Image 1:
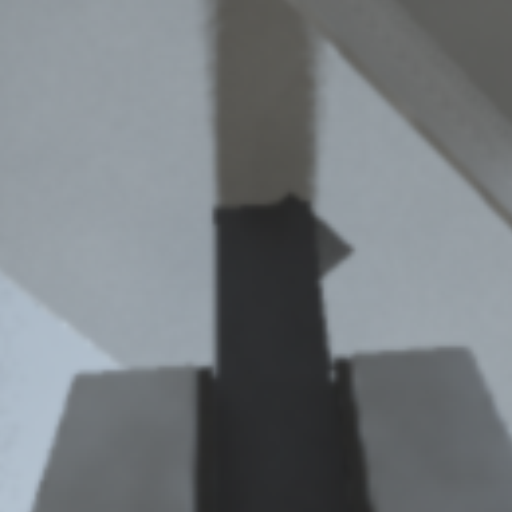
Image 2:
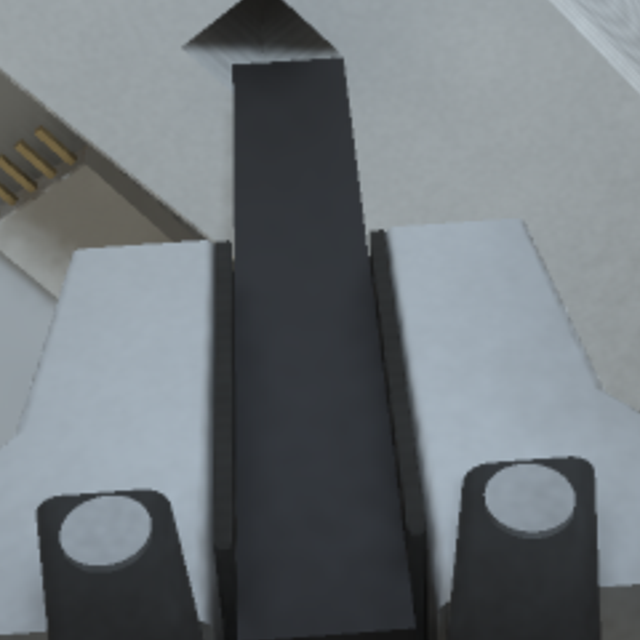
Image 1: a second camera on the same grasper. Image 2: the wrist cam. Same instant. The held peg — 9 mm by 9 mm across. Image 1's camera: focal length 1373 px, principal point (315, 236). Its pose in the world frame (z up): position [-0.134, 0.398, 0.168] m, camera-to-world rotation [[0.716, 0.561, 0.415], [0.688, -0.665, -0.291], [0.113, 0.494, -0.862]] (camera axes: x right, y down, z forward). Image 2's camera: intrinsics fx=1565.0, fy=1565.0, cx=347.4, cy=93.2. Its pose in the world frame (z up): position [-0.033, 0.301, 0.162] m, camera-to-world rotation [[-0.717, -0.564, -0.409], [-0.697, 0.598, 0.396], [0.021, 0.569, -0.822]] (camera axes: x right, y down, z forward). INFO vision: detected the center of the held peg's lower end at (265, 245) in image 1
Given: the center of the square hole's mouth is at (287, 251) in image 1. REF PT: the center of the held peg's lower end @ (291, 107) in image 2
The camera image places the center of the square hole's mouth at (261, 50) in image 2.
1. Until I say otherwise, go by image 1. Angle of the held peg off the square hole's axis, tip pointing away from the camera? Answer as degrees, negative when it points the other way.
-2
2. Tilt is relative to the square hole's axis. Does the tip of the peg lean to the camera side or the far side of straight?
It leans to the camera side, by 2°.
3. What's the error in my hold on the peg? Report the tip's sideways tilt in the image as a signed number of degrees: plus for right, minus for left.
3°
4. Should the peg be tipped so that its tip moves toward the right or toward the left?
Its tip should move toward the left.
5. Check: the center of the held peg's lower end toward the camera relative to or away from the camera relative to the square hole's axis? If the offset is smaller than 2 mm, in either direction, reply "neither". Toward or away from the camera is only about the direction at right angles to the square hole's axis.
Toward
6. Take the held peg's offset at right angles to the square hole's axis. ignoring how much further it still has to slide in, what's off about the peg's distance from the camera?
it's too close
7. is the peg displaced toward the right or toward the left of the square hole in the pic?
toward the left
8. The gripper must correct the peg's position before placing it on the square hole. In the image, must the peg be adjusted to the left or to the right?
To the right
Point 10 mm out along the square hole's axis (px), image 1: (298, 306)
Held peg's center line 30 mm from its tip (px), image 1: (279, 458)
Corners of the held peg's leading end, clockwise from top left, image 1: (213, 207), (311, 201), (314, 281), (220, 288)
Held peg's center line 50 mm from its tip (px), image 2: (323, 591)
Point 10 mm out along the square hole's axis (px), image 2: (258, 120)
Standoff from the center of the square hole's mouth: 4 mm
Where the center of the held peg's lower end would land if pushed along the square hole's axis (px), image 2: (291, 81)
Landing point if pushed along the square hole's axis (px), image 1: (261, 225)
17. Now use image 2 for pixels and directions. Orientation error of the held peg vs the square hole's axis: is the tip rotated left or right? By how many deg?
Left, 3 degrees
